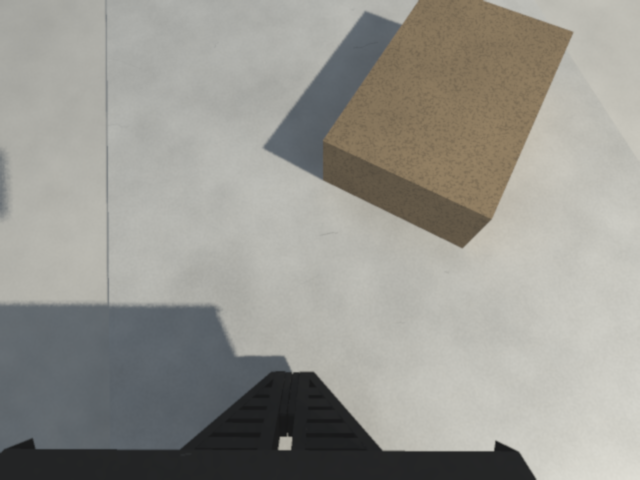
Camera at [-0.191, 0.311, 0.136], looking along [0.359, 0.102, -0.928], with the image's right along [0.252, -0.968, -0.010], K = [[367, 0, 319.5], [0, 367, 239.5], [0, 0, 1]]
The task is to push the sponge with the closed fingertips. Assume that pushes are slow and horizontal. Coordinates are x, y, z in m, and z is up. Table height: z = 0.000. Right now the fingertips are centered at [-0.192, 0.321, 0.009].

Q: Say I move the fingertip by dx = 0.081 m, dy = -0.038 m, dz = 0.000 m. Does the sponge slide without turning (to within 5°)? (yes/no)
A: no

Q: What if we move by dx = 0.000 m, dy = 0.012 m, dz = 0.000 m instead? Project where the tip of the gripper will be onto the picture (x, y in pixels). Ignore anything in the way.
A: [257, 371]
